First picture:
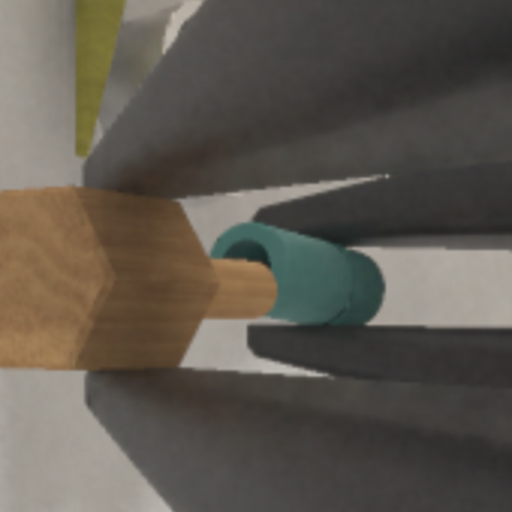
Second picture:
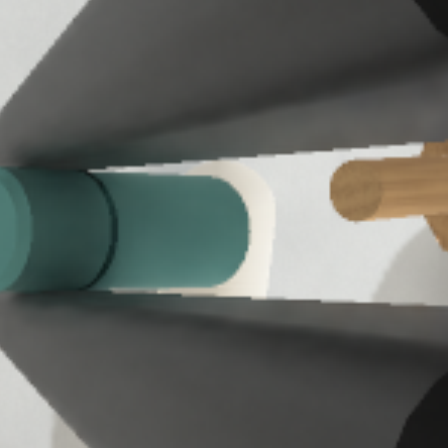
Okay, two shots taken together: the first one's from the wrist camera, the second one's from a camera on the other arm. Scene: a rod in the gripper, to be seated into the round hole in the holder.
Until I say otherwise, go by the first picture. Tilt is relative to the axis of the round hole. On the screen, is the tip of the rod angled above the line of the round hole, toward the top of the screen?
Yes
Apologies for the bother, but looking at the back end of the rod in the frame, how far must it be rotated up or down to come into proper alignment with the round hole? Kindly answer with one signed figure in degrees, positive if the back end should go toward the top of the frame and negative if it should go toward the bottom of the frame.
+4°
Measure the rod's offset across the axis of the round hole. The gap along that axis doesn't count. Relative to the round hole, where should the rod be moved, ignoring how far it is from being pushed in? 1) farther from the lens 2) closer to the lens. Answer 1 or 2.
1
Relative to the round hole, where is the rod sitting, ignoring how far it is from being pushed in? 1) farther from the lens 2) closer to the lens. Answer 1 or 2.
2
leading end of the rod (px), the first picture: [251, 290]
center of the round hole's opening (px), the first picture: [245, 267]
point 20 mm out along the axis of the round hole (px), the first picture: [143, 244]
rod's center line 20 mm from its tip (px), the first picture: [137, 284]
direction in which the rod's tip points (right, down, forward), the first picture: [0.63, 0.04, 0.78]
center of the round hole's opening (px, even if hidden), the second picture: [209, 231]
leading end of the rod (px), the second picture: [355, 190]
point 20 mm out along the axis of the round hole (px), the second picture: [348, 233]
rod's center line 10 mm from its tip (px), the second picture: [420, 186]
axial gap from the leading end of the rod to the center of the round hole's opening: 11 mm
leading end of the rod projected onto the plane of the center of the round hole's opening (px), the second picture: [272, 187]
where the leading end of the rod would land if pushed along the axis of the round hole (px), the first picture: [304, 301]
